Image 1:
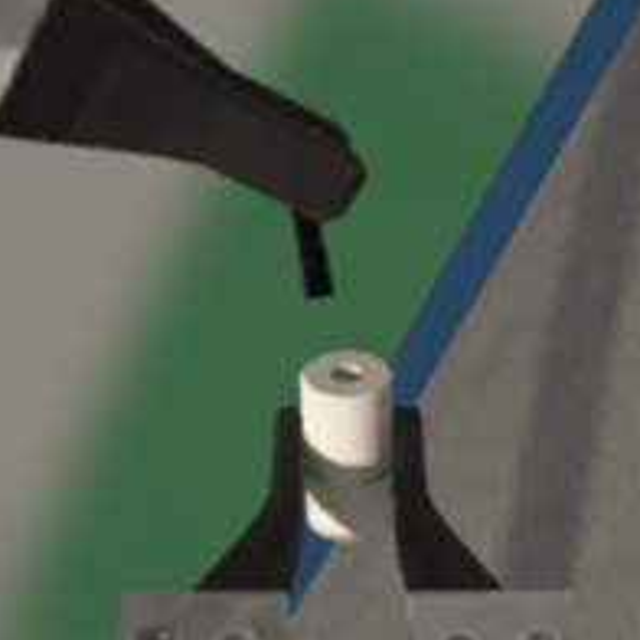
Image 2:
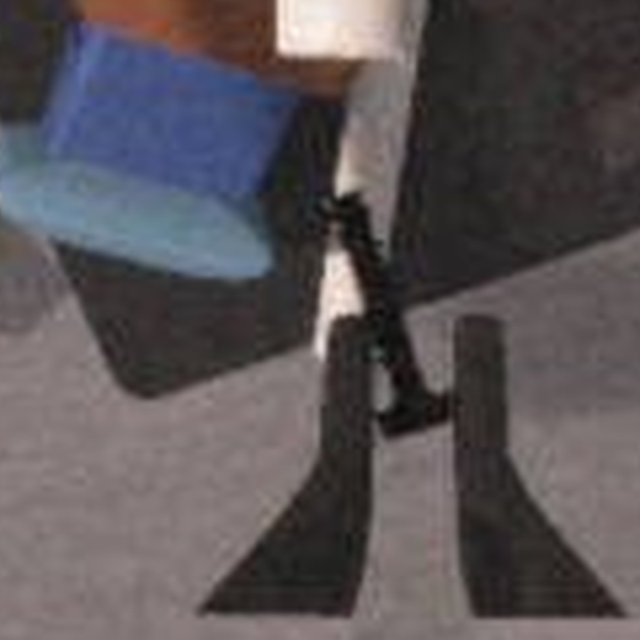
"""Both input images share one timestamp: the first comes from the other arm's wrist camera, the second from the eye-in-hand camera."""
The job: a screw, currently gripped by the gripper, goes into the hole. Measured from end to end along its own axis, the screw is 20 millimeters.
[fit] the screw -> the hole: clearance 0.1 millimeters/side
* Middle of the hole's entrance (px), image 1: (346, 373)
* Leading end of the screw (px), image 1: (320, 296)
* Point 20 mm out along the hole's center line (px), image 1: (342, 231)
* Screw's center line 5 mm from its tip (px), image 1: (313, 257)
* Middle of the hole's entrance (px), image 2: (347, 55)
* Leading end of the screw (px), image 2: (343, 194)
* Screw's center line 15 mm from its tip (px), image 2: (401, 367)
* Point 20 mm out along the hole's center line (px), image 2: (344, 294)
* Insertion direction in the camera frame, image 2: [0.01, -1.00, -0.09]
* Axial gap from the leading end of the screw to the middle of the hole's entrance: 0.0116 m
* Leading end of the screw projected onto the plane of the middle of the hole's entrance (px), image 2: (345, 53)
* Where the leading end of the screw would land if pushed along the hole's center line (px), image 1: (323, 376)
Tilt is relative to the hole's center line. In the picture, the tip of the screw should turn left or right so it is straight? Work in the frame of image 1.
left
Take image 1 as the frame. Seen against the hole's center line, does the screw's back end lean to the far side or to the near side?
Far side
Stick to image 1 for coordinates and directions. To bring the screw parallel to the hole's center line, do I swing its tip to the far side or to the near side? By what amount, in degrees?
18 degrees to the far side
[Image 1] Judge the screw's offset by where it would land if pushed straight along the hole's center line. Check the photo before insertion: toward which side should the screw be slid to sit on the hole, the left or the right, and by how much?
The right, 2.9 mm
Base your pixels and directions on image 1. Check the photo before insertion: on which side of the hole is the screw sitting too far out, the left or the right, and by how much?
The left, 2.9 mm
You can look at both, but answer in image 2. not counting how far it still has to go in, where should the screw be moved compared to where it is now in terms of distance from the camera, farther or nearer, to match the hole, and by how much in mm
farther, 3.0 mm
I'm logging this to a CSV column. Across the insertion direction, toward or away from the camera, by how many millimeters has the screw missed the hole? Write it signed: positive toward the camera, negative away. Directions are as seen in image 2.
3.0
